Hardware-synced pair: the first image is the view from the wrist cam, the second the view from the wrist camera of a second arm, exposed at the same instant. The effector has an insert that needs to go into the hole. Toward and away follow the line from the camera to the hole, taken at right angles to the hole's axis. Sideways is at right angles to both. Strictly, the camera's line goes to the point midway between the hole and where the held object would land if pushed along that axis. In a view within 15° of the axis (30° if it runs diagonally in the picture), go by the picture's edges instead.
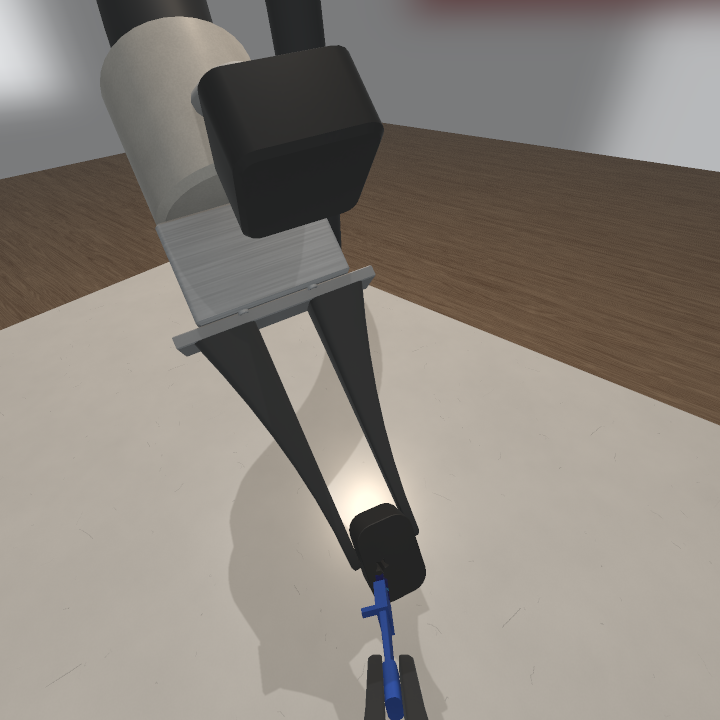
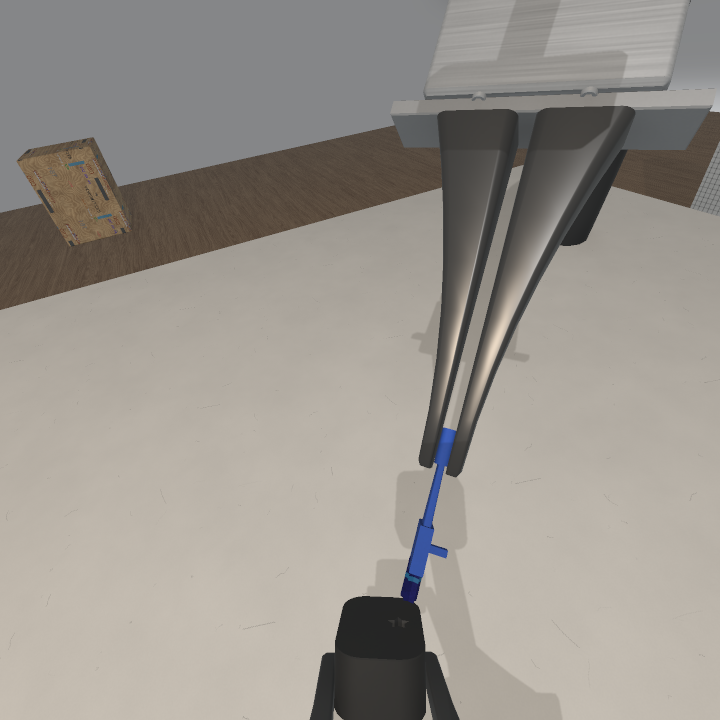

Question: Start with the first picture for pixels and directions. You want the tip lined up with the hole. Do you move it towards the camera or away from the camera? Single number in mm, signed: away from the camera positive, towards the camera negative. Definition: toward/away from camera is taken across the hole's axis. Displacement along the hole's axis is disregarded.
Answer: -0.3

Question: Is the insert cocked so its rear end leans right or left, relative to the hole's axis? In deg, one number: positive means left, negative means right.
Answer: +16

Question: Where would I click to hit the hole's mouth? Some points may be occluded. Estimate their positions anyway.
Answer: [381, 565]

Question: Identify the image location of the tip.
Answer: [380, 578]

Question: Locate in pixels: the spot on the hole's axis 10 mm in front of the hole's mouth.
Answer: [389, 577]

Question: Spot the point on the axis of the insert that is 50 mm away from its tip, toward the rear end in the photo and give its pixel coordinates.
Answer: [392, 690]

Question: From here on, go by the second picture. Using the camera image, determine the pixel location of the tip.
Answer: [408, 599]

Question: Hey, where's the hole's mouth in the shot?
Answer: [398, 622]

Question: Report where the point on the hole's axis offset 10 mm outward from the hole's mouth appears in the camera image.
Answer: [398, 588]

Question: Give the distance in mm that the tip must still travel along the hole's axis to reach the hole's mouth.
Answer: 6.5 mm

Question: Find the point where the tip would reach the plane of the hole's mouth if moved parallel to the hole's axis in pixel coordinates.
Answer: [408, 621]

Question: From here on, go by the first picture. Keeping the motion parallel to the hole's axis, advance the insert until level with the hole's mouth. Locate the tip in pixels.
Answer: [376, 571]

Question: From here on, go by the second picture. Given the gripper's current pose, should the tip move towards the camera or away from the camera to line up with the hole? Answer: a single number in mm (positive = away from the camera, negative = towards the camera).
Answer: -1.1

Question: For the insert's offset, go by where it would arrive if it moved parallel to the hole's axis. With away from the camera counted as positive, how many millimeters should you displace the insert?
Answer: -1.1 mm

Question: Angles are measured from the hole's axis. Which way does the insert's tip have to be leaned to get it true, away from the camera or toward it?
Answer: Away

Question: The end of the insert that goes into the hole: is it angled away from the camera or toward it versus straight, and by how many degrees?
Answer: Toward the camera, 5°
